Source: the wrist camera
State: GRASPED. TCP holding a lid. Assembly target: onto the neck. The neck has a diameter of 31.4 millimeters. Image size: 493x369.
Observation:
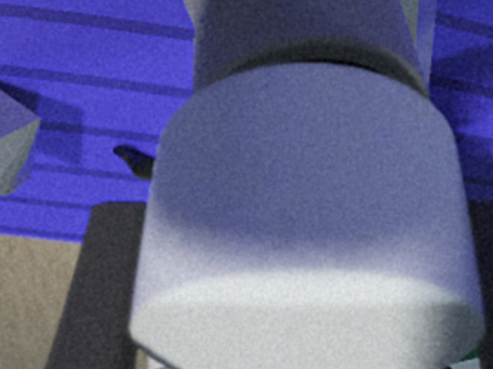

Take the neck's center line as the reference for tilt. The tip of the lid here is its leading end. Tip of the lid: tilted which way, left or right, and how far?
5.1° to the right

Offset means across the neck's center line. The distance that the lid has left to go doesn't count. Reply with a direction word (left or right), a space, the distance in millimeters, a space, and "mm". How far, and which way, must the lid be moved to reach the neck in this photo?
right 1.3 mm

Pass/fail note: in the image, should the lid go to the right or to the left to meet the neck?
To the right
